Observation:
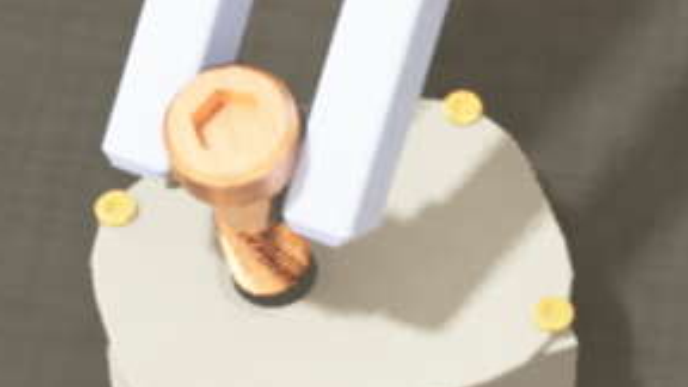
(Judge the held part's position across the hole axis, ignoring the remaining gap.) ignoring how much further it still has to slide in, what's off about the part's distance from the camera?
it's too far
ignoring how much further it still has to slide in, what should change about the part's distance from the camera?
make it closer
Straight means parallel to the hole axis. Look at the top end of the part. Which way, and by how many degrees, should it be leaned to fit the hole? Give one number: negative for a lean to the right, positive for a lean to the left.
-5°
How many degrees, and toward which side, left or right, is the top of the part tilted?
5 degrees, left
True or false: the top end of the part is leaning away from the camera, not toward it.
False
